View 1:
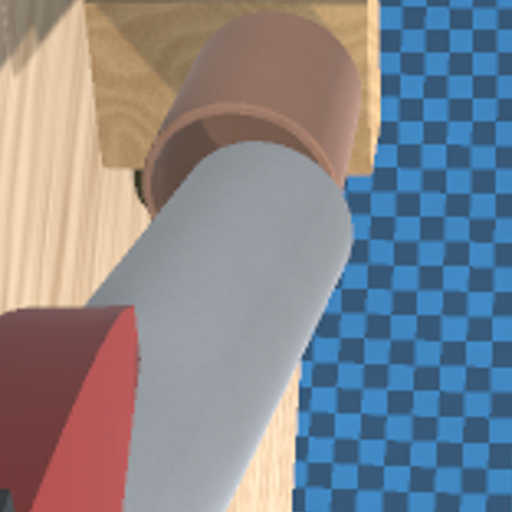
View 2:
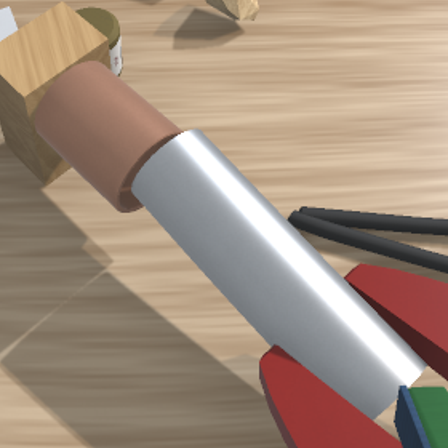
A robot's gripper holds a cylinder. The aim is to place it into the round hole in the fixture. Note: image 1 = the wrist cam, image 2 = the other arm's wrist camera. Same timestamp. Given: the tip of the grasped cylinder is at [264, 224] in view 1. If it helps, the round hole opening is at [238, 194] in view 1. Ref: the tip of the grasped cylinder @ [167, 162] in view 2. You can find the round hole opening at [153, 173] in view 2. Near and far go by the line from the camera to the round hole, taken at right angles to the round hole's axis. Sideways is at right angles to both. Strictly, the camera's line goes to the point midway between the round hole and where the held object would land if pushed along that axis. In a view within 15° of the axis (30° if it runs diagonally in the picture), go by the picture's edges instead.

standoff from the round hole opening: 2.0 mm
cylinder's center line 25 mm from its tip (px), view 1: [216, 301]
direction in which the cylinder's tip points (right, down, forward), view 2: [-0.65, -0.66, 0.38]
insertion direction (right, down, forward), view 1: [0.14, -0.35, 0.93]
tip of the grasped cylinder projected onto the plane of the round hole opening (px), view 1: [266, 217]
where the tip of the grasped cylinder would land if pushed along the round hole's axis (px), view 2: [163, 158]
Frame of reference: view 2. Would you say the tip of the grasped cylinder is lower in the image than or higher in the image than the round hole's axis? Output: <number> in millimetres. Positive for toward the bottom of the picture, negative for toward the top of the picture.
-5.4
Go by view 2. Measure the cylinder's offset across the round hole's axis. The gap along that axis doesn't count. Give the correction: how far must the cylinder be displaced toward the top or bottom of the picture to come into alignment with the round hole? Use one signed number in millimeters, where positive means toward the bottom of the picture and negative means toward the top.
+5.4 mm
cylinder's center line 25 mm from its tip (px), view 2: [222, 221]
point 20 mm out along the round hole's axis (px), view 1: [214, 261]
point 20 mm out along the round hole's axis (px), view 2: [199, 214]
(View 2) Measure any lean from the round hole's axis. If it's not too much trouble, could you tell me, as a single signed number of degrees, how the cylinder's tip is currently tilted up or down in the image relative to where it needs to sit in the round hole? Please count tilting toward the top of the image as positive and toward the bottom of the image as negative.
+6°
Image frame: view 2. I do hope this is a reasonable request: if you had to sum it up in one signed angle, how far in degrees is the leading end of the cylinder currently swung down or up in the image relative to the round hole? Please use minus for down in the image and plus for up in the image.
+6°
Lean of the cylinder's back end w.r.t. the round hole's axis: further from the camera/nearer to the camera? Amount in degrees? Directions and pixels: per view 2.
further, 5 degrees
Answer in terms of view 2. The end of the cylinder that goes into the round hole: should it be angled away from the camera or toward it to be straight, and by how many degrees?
Away from the camera, 5°
